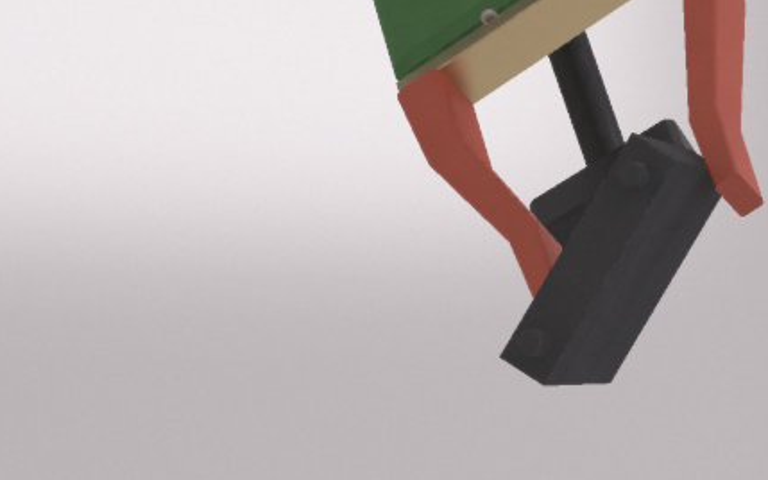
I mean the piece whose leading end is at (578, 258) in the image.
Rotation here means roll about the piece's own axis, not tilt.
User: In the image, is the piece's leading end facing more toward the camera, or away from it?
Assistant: Toward
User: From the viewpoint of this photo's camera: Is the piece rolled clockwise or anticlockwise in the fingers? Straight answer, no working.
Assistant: Anticlockwise
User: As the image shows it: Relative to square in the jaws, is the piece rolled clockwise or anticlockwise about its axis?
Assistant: Anticlockwise
